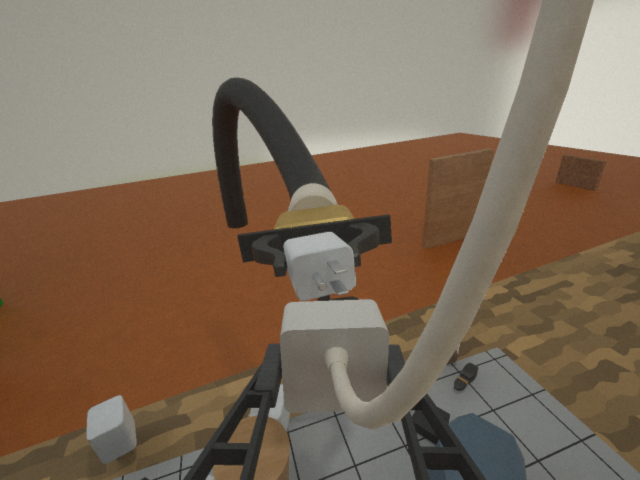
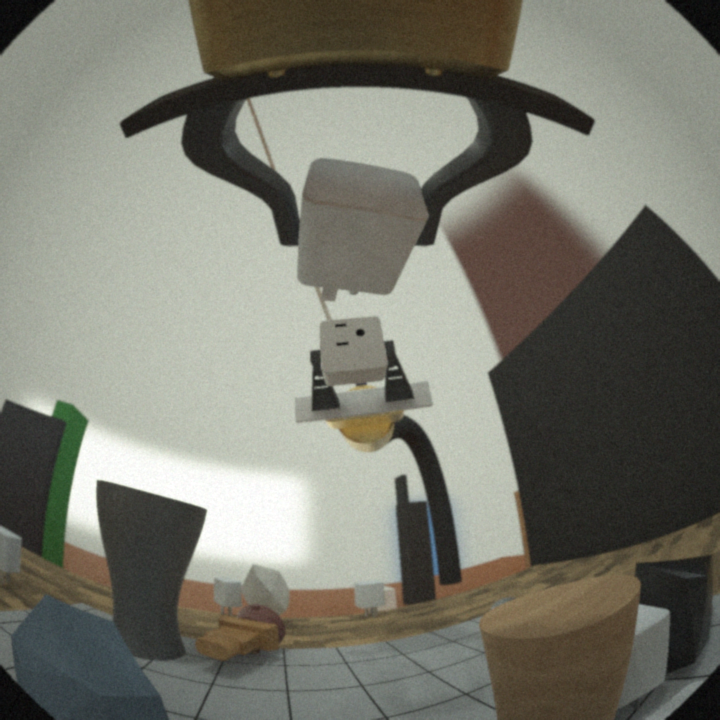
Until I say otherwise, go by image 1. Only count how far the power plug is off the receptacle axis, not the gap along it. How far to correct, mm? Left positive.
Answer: 3.2 mm

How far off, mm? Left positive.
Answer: -3.2 mm

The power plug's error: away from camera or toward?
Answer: Away from the camera.

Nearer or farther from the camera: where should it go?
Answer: nearer

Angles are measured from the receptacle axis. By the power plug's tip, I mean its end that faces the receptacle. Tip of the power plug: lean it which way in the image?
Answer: Left

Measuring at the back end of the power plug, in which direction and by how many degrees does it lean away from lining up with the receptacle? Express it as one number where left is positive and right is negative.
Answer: +12°
